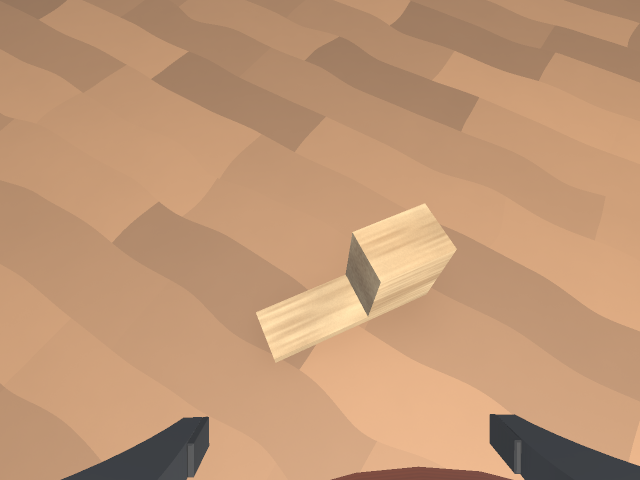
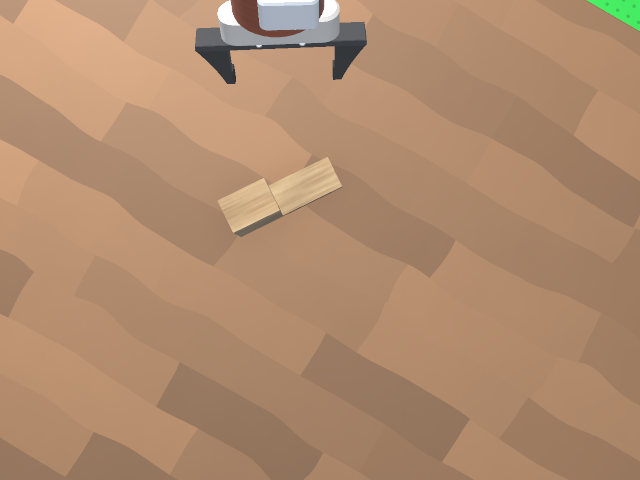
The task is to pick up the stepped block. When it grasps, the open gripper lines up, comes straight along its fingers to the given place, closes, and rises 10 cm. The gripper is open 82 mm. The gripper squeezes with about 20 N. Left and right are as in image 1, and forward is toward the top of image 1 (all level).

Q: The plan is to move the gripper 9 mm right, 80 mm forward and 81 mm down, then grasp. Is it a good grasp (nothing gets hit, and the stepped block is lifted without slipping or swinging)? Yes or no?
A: No

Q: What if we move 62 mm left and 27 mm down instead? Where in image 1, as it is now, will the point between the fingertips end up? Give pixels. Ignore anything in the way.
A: (168, 434)

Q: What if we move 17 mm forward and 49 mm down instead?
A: (339, 392)

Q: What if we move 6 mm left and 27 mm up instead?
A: (334, 422)

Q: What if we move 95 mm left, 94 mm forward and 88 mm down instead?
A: (174, 264)
